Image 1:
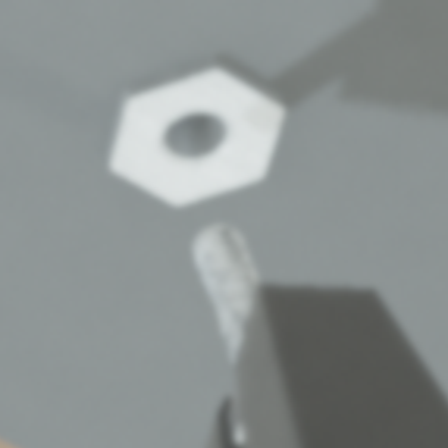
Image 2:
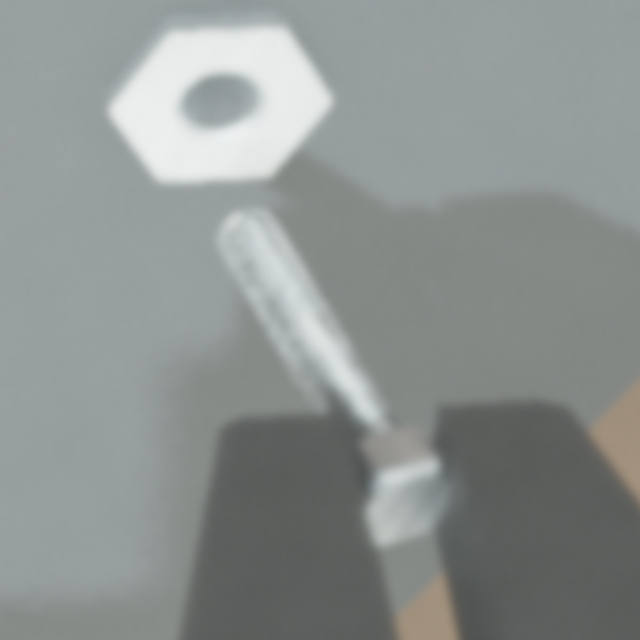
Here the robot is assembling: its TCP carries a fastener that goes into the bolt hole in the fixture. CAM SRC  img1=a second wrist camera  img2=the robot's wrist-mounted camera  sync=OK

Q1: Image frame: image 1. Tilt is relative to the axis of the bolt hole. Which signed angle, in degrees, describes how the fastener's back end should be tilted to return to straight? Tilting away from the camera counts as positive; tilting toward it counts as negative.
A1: +14°
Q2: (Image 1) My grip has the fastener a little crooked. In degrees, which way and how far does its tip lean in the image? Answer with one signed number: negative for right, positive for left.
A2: 4°
